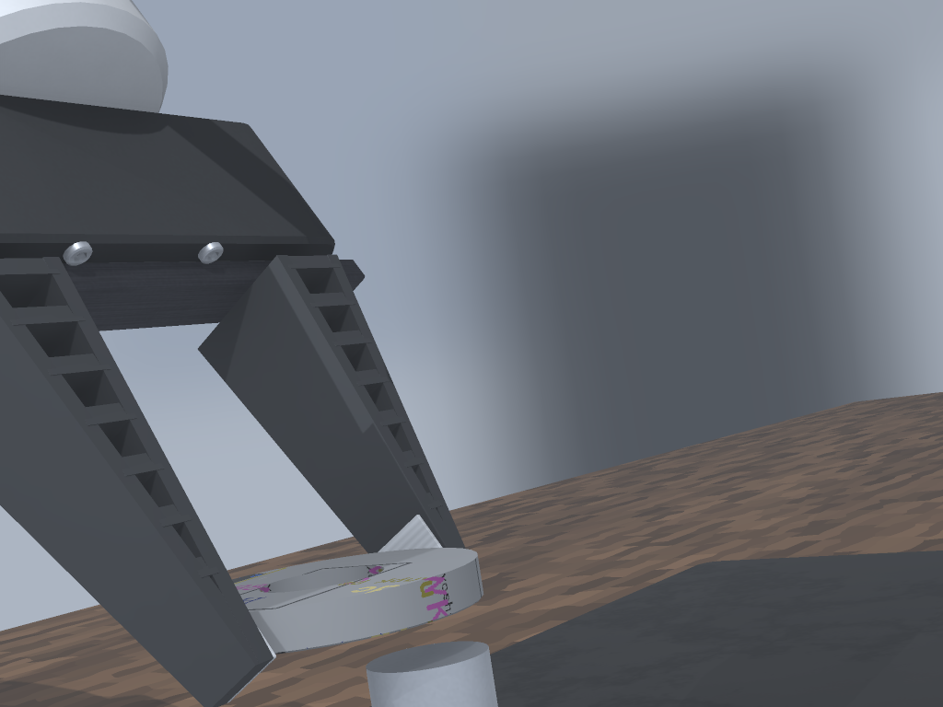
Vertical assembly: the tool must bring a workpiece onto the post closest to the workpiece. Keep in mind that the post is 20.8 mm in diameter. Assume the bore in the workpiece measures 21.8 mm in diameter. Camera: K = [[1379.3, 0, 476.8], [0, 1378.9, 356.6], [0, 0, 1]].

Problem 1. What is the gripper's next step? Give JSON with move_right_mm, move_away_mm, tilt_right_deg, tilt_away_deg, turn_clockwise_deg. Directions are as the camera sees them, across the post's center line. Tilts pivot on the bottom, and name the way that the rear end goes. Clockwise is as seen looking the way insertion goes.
{"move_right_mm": 15.6, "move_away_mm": -9.1, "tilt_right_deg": 0, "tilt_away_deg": 0, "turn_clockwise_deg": 0}
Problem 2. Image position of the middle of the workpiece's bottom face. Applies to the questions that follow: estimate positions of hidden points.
(328, 618)
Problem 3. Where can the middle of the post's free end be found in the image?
(427, 656)
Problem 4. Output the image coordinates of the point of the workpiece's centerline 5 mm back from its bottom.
(323, 590)
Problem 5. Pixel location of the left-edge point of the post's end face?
(365, 667)
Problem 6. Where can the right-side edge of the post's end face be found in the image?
(488, 645)
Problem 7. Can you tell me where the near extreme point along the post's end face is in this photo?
(431, 668)
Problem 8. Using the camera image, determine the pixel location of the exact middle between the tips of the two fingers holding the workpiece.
(357, 636)
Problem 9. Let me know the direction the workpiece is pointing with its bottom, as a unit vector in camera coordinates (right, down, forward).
[0.15, 0.99, -0.01]
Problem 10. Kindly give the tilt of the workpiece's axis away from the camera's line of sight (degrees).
81
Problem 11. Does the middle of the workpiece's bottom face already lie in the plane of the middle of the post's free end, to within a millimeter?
no
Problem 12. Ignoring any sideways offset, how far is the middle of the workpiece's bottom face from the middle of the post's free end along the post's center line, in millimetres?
7.6 mm
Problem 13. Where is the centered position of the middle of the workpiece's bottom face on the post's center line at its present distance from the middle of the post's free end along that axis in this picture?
(420, 611)
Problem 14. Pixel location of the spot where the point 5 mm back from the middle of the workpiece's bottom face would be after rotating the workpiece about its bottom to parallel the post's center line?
(323, 590)
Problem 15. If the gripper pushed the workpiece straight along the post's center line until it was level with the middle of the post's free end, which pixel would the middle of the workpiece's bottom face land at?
(334, 662)
